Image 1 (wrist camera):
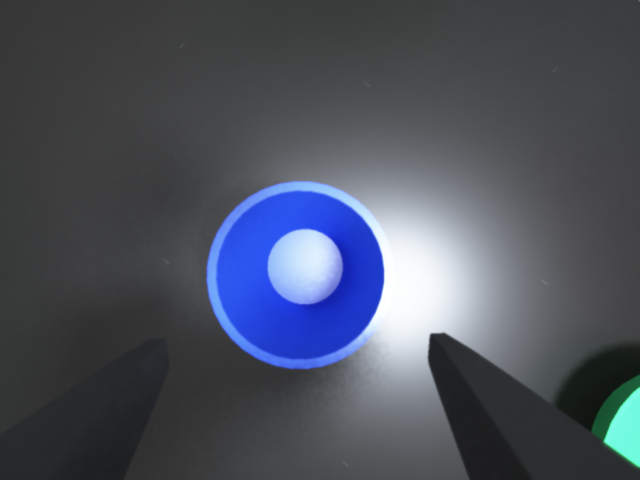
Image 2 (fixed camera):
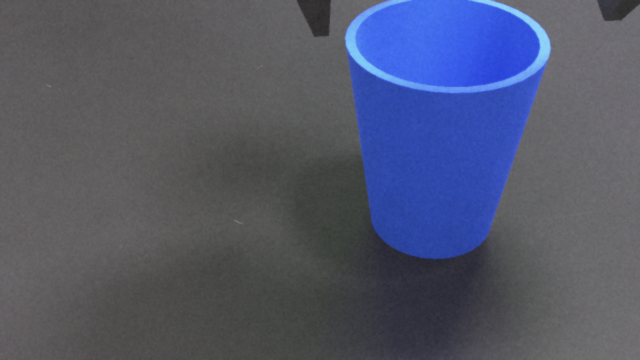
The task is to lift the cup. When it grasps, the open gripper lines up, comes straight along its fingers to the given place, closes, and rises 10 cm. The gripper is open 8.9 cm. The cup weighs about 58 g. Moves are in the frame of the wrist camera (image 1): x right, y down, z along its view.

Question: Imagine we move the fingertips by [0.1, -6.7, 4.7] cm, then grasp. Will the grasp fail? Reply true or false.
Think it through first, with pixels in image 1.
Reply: Open fingertips: [208, 175] and [403, 172]
Their height above the table: 6.2 cm
Way in: clear.
The fingers overlap it by 2.8 cm from their tips.
They meet a corner or a slope.
That's too steep for friction to hold.
Answer: true
